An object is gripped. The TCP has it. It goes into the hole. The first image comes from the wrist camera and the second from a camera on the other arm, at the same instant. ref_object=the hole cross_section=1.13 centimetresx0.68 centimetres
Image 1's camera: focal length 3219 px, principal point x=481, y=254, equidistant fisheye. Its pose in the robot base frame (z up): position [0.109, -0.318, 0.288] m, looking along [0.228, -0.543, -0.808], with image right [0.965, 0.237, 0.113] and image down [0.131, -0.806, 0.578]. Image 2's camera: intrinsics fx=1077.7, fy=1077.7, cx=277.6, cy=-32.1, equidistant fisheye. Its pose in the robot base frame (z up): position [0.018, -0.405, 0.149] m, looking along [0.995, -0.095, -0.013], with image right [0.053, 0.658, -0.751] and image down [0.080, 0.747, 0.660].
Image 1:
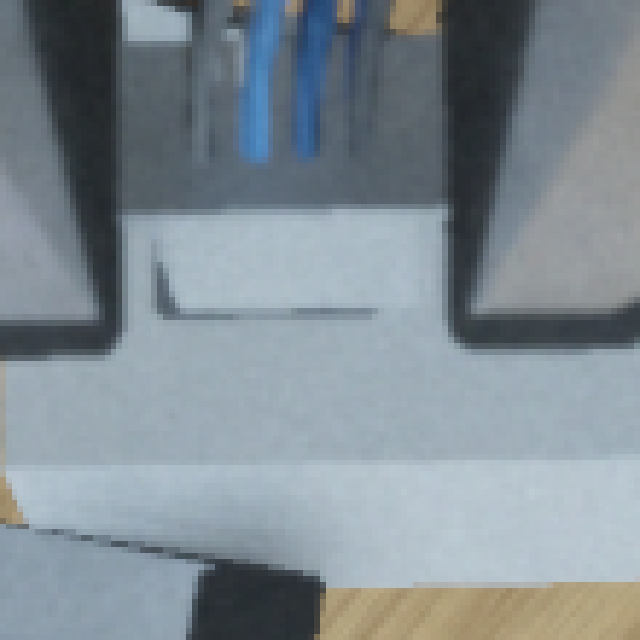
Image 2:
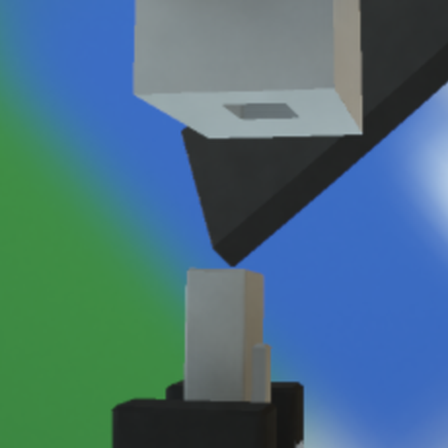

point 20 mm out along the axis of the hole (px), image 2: x=262, y=297
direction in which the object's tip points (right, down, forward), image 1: [-0.01, 0.25, 0.97]
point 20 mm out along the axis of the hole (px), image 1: x=263, y=128
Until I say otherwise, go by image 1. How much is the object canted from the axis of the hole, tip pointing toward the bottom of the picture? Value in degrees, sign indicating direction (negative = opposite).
-1
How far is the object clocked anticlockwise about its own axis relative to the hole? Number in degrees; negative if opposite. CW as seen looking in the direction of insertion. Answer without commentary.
0
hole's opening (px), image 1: x=267, y=250
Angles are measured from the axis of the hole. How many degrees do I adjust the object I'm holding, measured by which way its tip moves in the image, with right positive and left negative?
-3°
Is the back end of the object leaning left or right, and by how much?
Left, 3°
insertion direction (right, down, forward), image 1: [-0.06, 0.26, 0.96]
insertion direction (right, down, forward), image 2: [-0.01, -0.96, 0.28]
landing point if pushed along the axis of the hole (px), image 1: x=300, y=332
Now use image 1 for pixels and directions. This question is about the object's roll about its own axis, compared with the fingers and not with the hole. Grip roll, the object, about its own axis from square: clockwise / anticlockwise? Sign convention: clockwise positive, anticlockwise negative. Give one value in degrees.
0
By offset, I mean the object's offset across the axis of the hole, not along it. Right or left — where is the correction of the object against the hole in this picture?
Left
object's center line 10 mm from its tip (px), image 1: x=290, y=176
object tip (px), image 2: x=227, y=271
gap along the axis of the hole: 17.2 mm
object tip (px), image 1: x=300, y=238
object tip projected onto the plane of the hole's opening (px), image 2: x=227, y=114
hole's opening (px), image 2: x=262, y=111
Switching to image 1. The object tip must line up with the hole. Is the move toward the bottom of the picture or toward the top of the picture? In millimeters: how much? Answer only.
4.1 mm up
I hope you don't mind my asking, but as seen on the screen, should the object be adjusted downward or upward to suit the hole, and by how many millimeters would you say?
Upward, 4.1 mm
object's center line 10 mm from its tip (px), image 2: x=225, y=362
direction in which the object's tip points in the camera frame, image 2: [0.02, -0.95, 0.32]
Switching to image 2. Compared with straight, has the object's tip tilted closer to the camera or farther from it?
Farther from the camera.
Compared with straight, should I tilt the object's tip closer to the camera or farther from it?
Closer to the camera.
